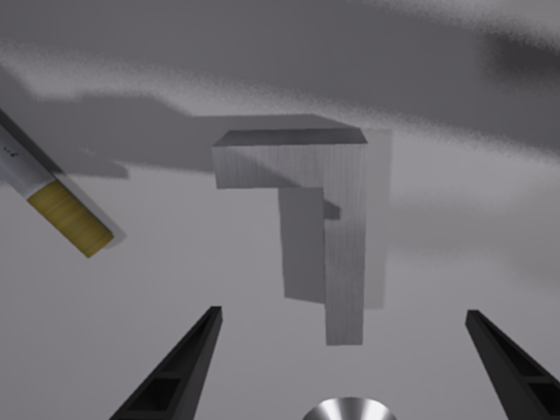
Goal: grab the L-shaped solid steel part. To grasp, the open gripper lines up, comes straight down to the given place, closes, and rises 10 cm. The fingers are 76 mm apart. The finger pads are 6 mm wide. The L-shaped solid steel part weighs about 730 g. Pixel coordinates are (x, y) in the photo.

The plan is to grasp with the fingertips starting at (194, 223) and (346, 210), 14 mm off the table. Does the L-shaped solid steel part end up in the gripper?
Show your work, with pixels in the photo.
Way in: a finger hits the L-shaped solid steel part at (356, 220).
Answer: No
